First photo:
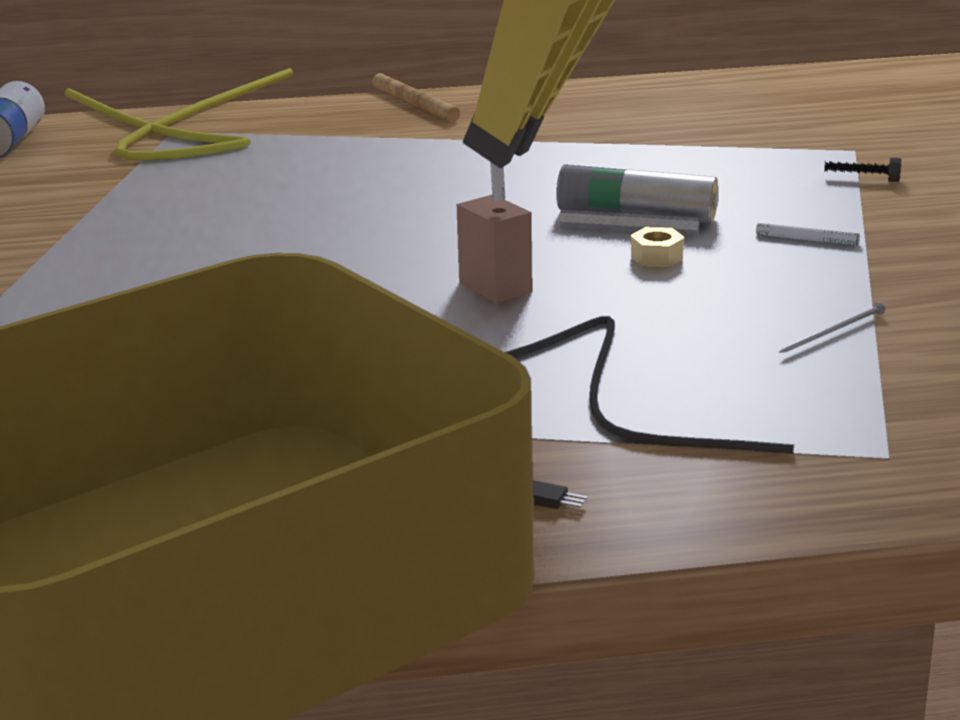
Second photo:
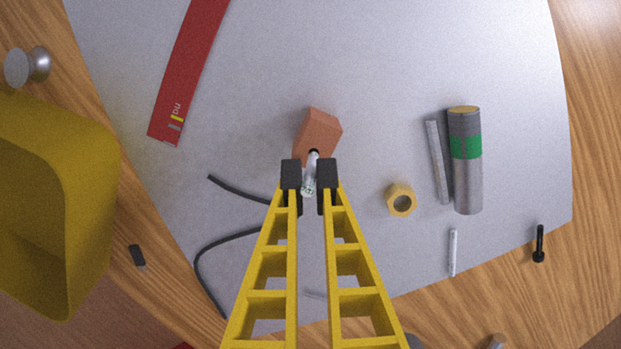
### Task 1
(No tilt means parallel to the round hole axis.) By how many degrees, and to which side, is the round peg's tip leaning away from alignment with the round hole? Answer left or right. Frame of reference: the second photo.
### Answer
5 degrees, right

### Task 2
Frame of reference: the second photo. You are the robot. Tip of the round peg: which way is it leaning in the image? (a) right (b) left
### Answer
a
